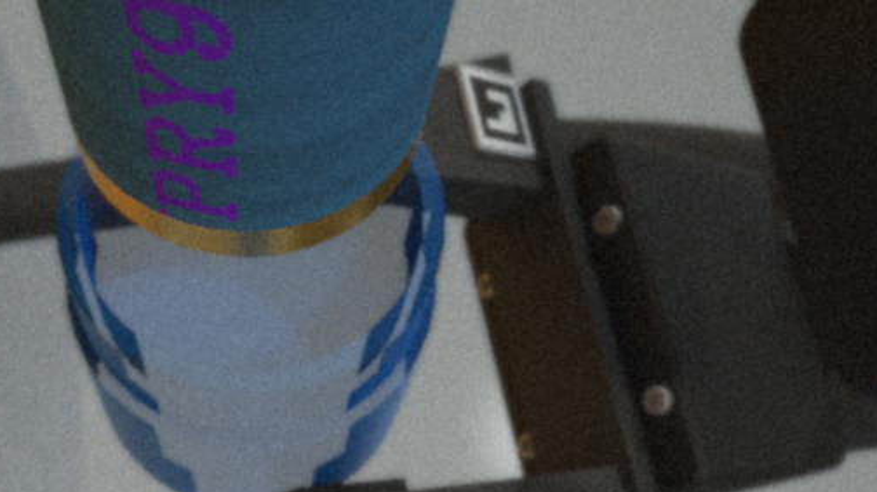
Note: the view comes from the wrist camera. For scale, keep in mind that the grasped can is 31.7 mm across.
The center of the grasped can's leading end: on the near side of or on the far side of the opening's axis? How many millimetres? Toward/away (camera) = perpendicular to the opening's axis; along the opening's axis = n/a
Near side, 4 mm
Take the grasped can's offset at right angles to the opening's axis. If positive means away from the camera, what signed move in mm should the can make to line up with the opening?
+4 mm
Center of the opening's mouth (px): (250, 211)
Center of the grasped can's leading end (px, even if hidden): (247, 114)
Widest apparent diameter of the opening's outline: 346 px
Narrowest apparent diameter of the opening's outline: 303 px
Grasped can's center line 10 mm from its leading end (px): (246, 35)
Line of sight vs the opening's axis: 32°
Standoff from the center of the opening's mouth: 22 mm
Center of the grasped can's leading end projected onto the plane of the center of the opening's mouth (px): (249, 241)
